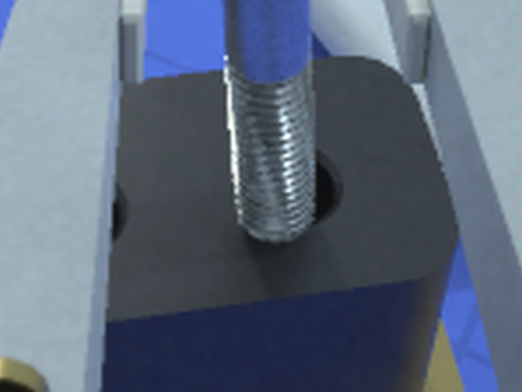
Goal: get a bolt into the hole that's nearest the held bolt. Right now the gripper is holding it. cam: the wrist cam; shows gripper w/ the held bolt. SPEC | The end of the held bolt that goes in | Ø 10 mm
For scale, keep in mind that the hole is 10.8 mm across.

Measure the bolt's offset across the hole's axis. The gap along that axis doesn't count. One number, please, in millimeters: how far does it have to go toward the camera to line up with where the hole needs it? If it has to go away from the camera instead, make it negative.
-5.1 mm

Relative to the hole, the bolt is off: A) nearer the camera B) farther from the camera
A

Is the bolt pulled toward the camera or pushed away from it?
pulled

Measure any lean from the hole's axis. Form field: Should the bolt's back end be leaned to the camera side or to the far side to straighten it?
The back end should be leaned 3° to the camera side.

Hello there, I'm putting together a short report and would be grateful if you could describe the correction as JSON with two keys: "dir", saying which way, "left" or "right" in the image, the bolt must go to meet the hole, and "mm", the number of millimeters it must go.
{"dir": "right", "mm": 2.0}

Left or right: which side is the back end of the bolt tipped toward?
Left

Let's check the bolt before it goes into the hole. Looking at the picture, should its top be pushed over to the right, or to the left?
Right

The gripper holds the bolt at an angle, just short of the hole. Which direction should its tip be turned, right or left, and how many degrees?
Left, 5 degrees
